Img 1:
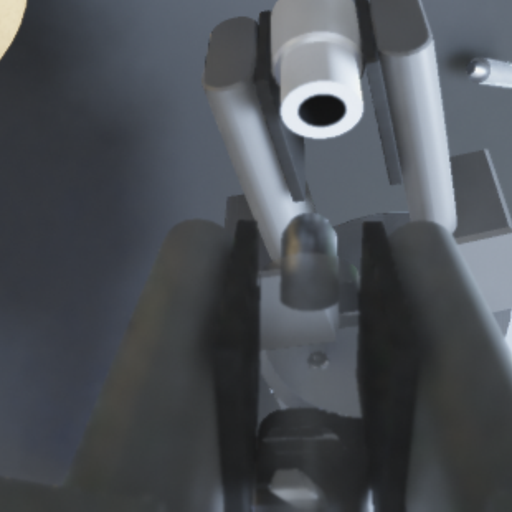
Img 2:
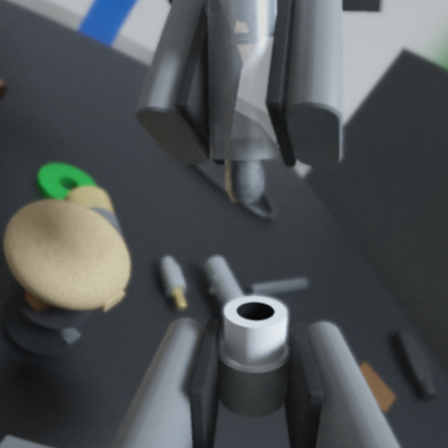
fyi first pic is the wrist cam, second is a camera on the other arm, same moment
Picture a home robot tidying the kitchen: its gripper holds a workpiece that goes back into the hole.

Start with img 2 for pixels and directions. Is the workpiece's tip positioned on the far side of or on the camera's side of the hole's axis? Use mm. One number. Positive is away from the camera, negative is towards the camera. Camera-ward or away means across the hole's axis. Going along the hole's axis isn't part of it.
2.5
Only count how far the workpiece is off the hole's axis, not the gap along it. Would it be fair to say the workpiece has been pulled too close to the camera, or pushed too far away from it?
pushed
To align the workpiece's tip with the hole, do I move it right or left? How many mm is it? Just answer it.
Right, 2.8 mm
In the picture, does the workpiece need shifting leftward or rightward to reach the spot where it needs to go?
It needs shifting rightward.
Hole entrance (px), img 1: [322, 110]
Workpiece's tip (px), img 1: [308, 223]
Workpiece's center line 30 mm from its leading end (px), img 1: [311, 438]
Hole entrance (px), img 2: [255, 310]
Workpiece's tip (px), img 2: [244, 199]
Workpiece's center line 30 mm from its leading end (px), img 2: [242, 41]
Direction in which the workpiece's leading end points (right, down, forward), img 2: [0.01, 0.97, 0.26]
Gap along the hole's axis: 22.8 mm
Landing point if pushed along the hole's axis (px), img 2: [242, 304]
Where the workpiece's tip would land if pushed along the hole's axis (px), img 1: [301, 103]
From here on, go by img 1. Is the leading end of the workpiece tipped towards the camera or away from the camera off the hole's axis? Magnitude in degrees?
Towards, 1 degree
